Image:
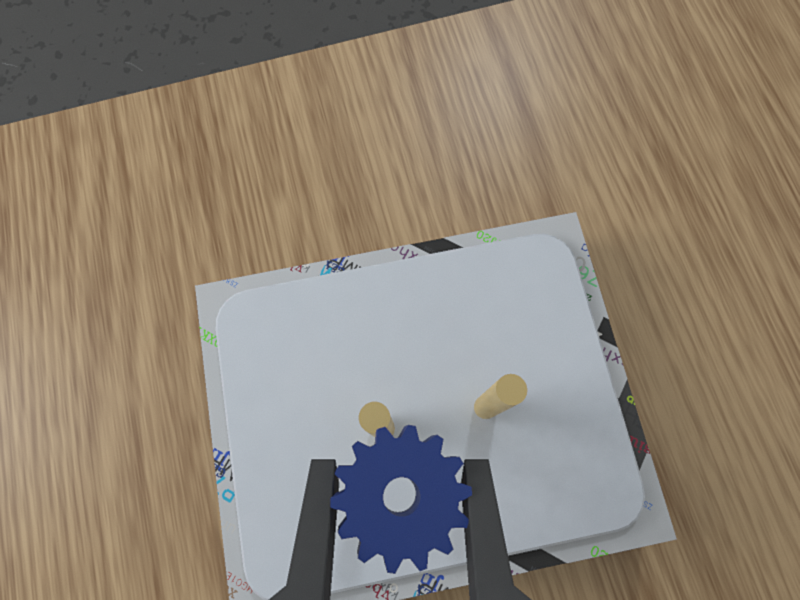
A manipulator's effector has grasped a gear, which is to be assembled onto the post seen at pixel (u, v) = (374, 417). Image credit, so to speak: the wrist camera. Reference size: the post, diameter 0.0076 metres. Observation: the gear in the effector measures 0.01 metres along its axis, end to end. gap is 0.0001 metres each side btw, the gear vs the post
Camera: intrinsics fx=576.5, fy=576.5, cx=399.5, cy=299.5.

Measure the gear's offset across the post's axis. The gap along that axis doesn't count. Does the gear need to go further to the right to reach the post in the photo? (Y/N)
N
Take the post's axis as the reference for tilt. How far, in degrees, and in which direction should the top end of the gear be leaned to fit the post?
6° to the left
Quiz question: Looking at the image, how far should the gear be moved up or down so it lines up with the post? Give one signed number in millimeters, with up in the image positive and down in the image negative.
+17.2 mm
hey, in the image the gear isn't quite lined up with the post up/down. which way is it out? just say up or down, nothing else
down
